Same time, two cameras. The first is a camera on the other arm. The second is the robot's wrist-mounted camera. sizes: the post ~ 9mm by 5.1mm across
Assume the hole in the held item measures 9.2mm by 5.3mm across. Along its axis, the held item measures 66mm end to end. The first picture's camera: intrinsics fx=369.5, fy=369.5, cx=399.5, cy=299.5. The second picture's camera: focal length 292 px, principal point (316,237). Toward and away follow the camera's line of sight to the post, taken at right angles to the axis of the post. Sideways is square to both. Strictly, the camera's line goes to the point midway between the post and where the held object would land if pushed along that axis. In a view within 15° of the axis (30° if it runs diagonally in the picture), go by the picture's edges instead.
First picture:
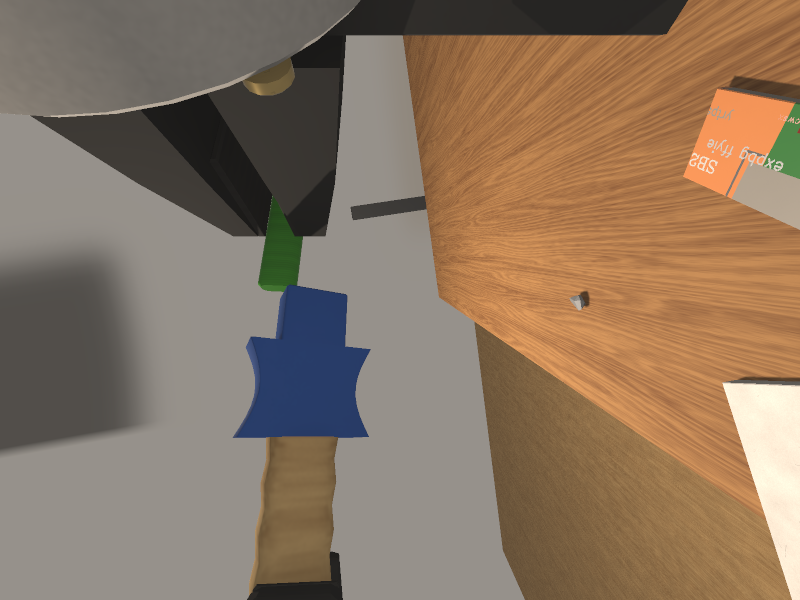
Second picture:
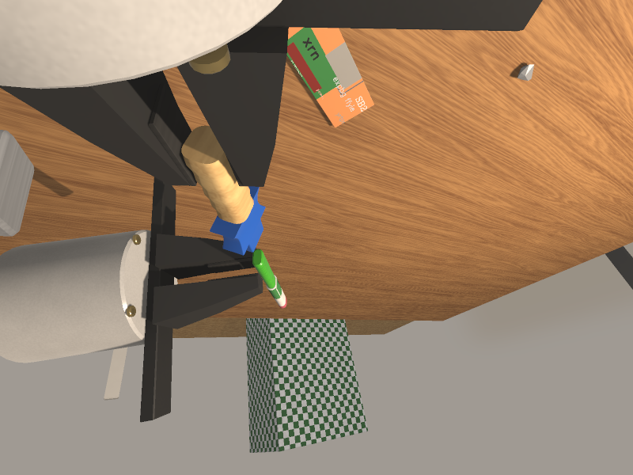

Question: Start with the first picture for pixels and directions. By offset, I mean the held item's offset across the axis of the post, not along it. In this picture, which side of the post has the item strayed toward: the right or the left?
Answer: It has strayed toward the right.

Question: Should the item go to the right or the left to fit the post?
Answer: It should go to the left.

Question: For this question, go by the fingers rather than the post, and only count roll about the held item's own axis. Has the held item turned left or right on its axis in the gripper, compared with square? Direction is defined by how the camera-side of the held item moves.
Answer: Right

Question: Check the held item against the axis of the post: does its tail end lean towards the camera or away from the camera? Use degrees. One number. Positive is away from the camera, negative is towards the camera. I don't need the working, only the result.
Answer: 1

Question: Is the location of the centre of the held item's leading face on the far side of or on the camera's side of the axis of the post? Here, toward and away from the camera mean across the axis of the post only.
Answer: Camera's side

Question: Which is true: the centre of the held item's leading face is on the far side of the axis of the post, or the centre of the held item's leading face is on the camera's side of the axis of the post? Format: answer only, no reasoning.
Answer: Camera's side

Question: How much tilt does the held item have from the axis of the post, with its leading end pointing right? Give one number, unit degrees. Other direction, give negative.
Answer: -1

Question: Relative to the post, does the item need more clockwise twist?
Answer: No.

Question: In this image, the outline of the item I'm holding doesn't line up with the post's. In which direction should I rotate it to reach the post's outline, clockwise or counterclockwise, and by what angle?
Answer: Counterclockwise, 21°.

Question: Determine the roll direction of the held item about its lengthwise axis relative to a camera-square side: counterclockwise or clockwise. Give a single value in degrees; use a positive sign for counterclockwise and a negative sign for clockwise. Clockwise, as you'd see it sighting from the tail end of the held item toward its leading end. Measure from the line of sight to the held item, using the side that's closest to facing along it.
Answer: -13
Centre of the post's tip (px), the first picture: (277,288)
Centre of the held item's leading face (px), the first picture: (313,296)
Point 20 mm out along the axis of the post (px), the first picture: (265,372)
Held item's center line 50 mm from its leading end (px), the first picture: (292,554)
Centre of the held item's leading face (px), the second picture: (249,237)
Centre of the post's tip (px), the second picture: (257,257)
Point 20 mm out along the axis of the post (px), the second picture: (249,242)
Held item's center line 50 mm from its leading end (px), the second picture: (221,177)
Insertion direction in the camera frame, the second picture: [-0.01, 0.37, 0.93]
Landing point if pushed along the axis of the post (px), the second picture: (250,239)
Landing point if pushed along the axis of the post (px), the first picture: (314,284)

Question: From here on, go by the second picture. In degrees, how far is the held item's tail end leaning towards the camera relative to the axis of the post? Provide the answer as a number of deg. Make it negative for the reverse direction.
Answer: 0

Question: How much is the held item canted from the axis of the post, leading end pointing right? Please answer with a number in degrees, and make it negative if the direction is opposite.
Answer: -1
